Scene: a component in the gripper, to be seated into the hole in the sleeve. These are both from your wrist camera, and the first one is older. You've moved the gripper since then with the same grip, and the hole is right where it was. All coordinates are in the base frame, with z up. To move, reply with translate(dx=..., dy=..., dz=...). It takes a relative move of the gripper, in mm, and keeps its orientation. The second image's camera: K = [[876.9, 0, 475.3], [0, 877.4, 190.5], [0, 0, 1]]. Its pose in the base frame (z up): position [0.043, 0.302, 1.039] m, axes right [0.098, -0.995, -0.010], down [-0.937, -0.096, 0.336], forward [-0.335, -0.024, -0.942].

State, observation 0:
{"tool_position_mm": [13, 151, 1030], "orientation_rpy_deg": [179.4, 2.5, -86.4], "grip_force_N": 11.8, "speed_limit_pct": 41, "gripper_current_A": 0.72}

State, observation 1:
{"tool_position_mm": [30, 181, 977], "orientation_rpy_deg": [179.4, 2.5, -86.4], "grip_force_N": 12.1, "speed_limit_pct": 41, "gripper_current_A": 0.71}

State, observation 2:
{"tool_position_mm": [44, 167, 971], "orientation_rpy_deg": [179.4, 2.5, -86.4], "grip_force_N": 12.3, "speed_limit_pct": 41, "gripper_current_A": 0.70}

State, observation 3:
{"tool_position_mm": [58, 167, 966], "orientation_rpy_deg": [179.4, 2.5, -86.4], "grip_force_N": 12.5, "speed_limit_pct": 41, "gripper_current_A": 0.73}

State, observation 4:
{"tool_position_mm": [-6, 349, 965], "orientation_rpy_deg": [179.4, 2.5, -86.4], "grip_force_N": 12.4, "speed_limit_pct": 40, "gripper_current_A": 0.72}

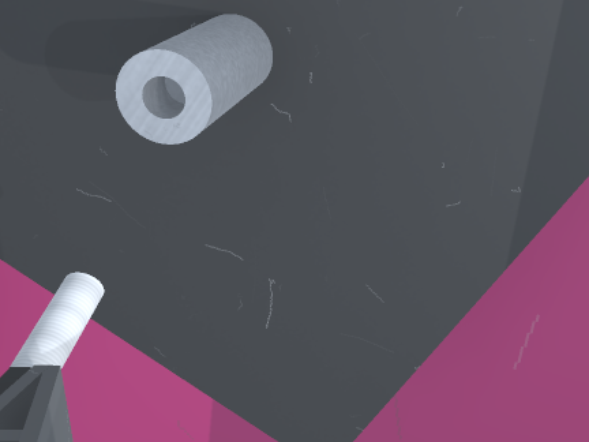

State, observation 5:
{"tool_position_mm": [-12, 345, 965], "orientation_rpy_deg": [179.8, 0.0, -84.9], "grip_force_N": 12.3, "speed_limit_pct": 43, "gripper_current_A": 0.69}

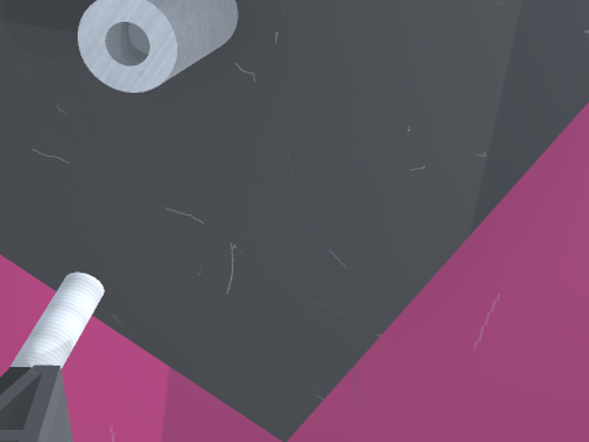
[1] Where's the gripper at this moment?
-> [-12, 345, 965]

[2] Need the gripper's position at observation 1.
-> [30, 181, 977]

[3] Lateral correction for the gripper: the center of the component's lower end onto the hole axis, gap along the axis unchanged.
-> translate(dx=26, dy=0, dz=0)

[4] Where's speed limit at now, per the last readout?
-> 43%
